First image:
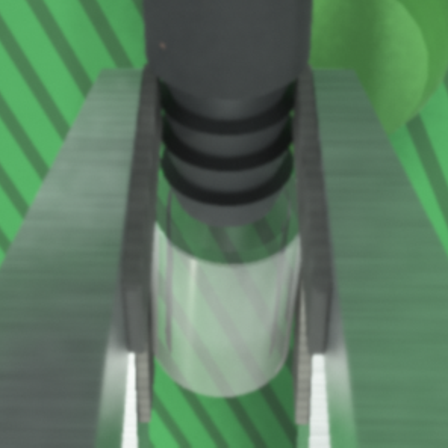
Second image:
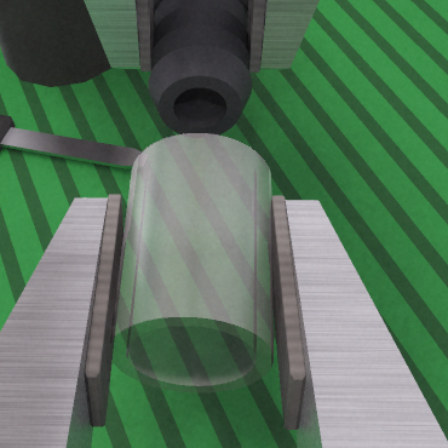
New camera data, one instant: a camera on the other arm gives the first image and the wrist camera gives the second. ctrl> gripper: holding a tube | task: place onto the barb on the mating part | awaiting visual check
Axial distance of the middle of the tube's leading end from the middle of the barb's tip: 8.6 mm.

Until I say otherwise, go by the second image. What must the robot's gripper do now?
Tilt the tube's rear end 2° to the right and 5° toward the viewer, pivoting on its leading end. Shift the tube 6.9 mm toward the viewer. Then push it straight on.
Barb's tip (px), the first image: (227, 191)
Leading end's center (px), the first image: (228, 203)
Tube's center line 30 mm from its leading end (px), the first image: (220, 332)
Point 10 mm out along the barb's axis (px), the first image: (226, 246)
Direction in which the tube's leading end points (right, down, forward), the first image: [0.03, -0.79, -0.61]
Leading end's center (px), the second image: (201, 178)
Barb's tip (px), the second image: (200, 108)
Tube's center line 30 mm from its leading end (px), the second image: (191, 355)
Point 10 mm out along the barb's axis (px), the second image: (199, 152)
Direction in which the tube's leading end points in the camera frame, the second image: [0.06, -0.76, 0.64]
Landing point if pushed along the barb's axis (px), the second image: (201, 140)
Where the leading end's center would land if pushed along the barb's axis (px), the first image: (229, 155)
